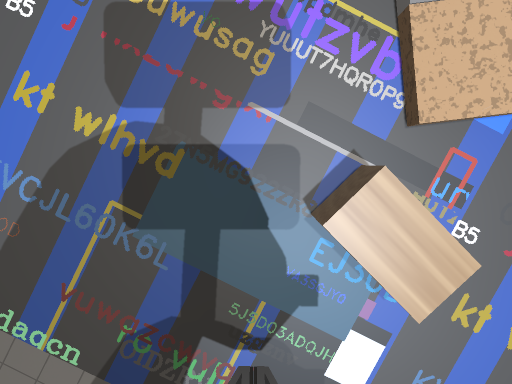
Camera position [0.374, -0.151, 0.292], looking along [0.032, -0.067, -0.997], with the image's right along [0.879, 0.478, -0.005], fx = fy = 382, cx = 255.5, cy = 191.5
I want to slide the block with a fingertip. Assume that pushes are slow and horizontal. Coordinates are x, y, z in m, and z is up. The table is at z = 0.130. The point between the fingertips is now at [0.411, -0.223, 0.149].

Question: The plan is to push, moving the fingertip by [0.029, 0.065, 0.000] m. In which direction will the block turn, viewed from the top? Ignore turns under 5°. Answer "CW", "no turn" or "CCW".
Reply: CCW

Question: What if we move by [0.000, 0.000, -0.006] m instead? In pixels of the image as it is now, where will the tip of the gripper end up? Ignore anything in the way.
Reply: [253, 366]
